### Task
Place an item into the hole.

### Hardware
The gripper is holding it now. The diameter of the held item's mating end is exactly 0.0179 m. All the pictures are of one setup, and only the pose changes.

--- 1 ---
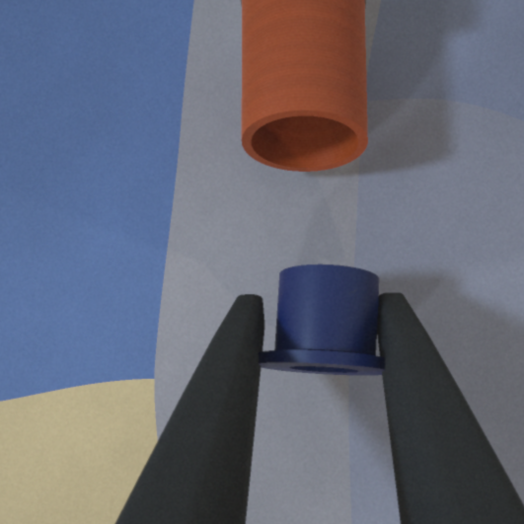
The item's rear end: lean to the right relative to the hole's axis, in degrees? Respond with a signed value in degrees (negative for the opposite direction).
-4
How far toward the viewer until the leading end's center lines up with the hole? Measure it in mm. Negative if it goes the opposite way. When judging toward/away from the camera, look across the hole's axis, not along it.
-0.3
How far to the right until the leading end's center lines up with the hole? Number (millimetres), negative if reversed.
-4.2
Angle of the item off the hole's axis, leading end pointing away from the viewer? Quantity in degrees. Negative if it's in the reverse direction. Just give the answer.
0
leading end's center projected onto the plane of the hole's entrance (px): (327, 143)
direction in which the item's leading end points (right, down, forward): [0.06, -0.99, 0.11]

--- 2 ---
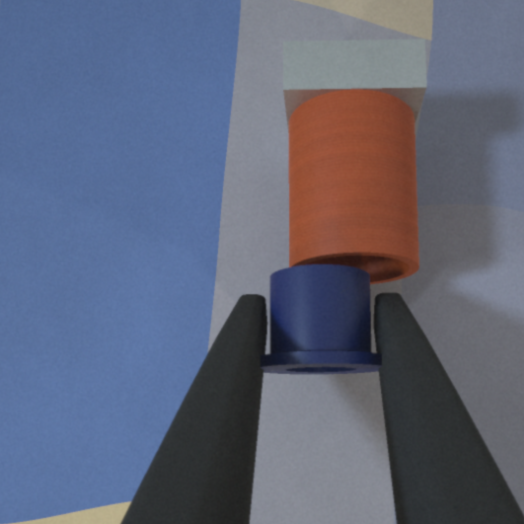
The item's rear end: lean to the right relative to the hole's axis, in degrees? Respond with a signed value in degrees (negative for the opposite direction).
0
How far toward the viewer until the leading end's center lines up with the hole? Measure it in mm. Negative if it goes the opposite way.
-0.8
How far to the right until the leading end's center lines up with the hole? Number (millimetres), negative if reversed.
+6.1
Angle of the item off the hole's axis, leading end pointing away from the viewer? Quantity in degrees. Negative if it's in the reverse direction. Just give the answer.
0
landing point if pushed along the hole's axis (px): (319, 270)
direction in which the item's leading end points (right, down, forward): [-0.01, -0.99, 0.11]
